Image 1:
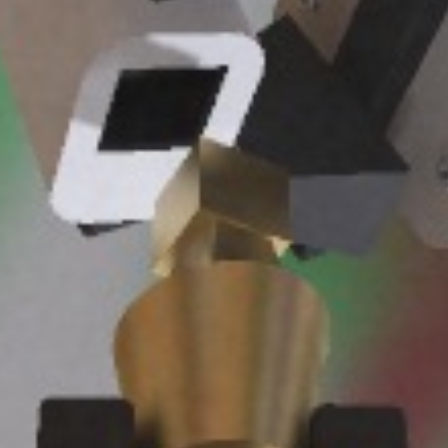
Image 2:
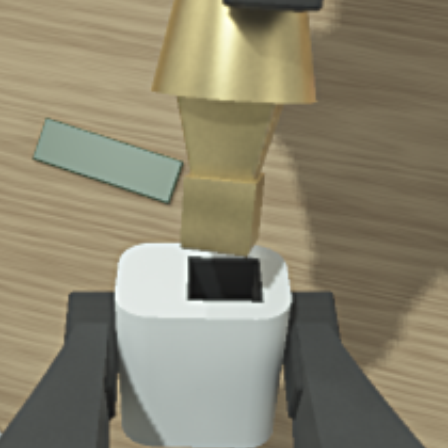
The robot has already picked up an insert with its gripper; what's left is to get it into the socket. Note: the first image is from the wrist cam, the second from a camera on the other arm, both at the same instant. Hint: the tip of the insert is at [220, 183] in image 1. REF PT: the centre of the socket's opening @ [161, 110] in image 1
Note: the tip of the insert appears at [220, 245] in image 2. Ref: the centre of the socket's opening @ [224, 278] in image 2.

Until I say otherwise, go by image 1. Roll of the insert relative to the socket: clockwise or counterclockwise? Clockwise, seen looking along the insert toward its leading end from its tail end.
clockwise
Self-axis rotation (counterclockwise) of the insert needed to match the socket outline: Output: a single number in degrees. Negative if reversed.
13
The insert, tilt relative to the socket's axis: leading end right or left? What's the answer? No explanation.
right
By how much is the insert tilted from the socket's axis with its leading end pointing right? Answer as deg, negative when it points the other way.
16
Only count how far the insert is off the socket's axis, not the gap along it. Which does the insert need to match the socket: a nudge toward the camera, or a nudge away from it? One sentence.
It needs a nudge toward the camera.
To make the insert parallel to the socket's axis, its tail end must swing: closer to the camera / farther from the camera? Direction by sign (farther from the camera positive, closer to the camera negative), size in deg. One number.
13
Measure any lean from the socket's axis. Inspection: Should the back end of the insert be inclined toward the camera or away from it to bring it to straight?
The back end should be inclined 13° away from the camera.
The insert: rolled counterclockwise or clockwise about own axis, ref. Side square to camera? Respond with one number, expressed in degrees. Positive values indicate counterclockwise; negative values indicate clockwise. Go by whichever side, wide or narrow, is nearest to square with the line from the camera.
-29
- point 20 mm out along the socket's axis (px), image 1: [214, 241]
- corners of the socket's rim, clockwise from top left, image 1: [124, 73], [222, 70], [194, 144], [101, 149]
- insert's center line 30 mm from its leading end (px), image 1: [220, 383]
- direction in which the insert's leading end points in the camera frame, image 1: [0.02, -0.82, 0.57]
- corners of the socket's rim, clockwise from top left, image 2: [191, 258], [255, 259], [260, 300], [190, 298]
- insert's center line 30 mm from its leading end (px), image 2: [235, 58]
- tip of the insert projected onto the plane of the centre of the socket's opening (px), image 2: [217, 293]
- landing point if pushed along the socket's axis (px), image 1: [193, 117]
